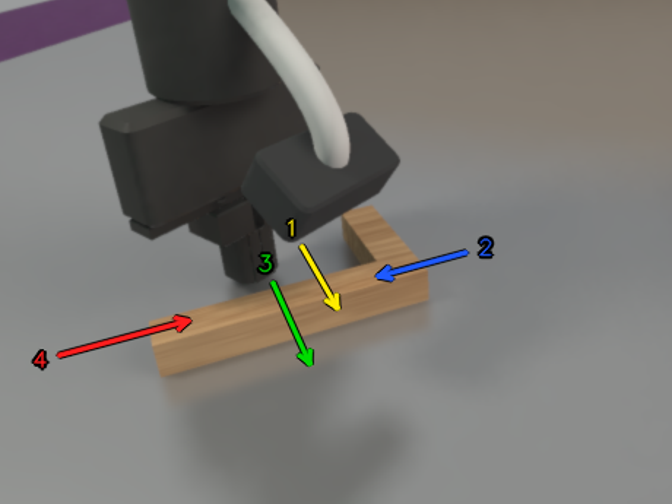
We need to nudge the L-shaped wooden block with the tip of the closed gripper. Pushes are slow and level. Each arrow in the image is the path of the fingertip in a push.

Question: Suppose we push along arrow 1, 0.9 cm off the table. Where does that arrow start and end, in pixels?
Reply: From [301, 246] to [337, 307]

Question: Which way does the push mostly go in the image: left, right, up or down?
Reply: down

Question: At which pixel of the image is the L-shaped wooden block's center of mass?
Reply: [323, 287]

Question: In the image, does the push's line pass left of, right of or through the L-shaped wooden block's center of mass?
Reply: Through it

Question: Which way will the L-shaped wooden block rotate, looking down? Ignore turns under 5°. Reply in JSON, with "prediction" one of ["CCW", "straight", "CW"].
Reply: {"prediction": "straight"}
